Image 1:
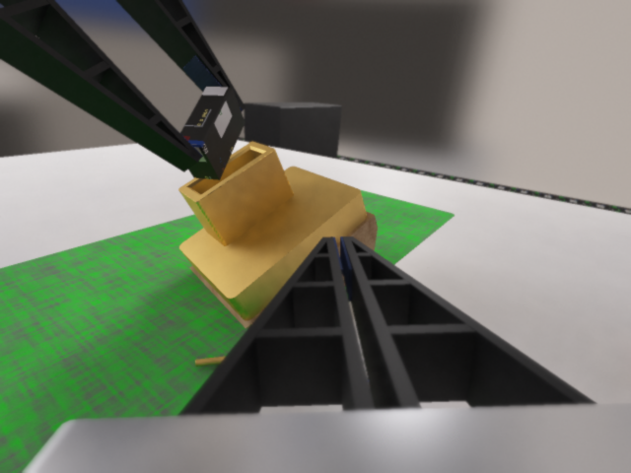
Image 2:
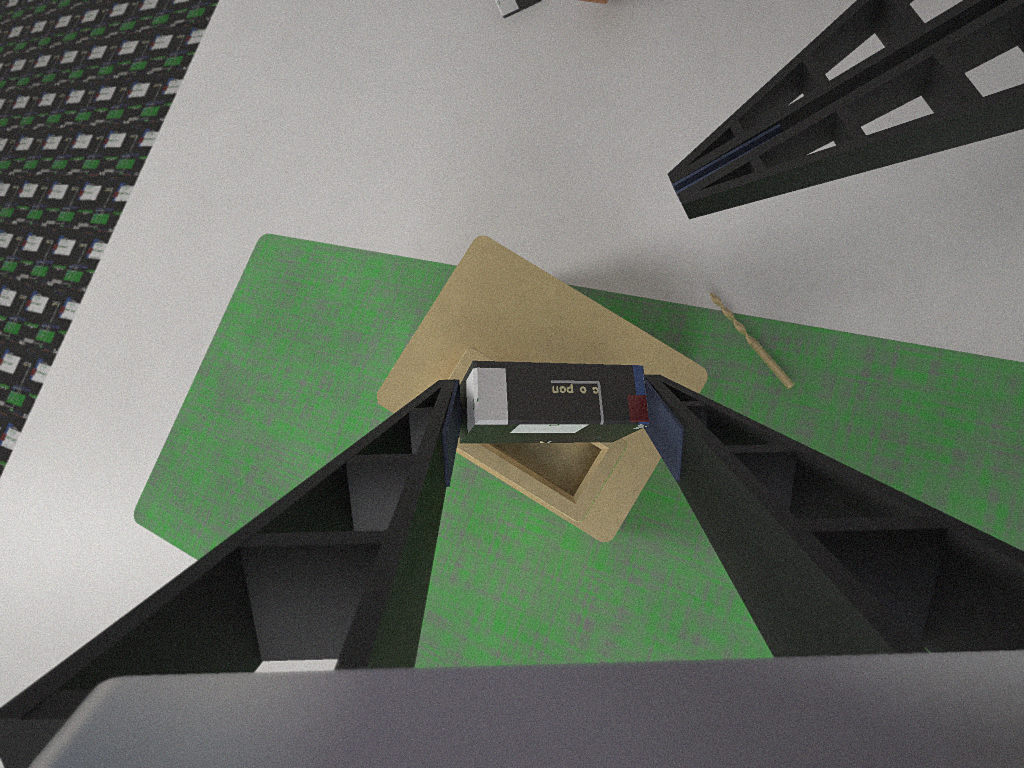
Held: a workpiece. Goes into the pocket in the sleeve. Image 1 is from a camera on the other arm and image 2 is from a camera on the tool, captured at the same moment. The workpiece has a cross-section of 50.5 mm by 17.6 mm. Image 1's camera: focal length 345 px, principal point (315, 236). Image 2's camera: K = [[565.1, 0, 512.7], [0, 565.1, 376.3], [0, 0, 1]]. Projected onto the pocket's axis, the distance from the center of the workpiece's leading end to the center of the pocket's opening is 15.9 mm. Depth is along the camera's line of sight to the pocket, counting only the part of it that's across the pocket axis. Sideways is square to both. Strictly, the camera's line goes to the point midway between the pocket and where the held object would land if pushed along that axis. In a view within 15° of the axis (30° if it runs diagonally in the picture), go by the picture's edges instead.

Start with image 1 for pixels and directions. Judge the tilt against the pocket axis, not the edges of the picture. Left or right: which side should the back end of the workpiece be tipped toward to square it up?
Left

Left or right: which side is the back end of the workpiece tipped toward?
Right

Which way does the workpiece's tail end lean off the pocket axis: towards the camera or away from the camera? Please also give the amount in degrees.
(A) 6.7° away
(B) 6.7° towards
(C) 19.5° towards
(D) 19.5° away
C

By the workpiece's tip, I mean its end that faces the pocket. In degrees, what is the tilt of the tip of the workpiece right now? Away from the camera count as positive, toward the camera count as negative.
+19.5°

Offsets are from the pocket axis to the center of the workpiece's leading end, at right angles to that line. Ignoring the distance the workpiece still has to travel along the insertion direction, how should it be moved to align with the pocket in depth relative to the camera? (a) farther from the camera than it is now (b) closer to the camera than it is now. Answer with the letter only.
a

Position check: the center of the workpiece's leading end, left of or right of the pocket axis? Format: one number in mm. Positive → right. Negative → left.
2.5

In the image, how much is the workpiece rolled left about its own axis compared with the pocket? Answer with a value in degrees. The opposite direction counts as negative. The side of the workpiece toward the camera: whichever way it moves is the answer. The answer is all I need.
-33.0

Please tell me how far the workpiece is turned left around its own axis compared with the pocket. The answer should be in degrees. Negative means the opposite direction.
-33.0
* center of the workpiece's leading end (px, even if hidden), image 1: (221, 150)
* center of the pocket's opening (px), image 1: (226, 168)
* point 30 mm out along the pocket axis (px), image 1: (205, 128)
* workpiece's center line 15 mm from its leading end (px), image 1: (212, 132)
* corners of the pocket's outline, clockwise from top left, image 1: (189, 186), (249, 147), (263, 151), (200, 193)
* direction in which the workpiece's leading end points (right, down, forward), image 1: [0.12, 0.52, 0.85]
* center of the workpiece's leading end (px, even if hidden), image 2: (536, 416)
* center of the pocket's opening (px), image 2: (524, 434)
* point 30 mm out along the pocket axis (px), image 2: (526, 437)
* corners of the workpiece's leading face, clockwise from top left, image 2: (460, 391), (603, 393), (608, 440), (461, 441)
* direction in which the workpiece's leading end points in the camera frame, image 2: [-0.24, 0.30, 0.92]
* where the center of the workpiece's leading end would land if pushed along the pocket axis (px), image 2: (533, 416)
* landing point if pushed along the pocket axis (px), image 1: (232, 170)

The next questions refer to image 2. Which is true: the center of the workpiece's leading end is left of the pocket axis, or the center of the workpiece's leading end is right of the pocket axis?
right

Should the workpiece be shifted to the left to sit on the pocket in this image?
Yes
